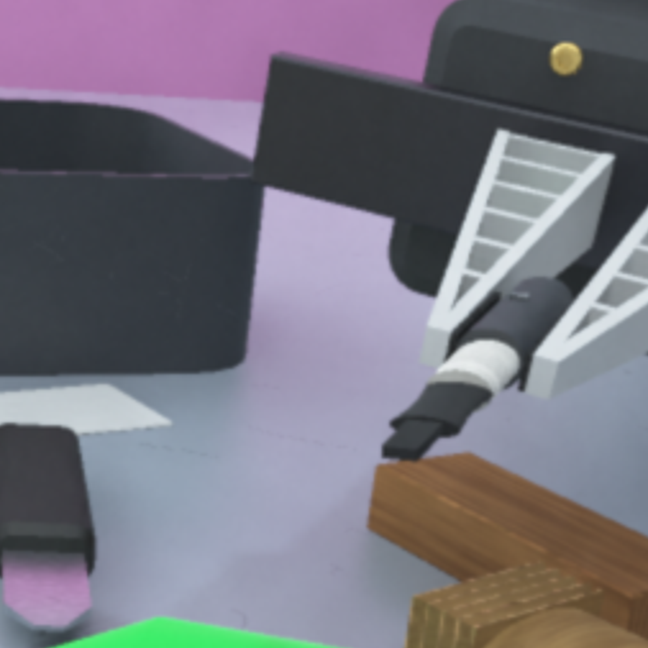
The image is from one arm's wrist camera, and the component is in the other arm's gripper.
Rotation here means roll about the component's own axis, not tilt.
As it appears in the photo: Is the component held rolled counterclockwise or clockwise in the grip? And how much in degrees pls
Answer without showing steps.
Counterclockwise, 11.4°
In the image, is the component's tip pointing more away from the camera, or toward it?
Toward
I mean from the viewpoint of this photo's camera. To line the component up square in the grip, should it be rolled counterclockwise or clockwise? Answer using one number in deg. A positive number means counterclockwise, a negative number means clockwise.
-11.4
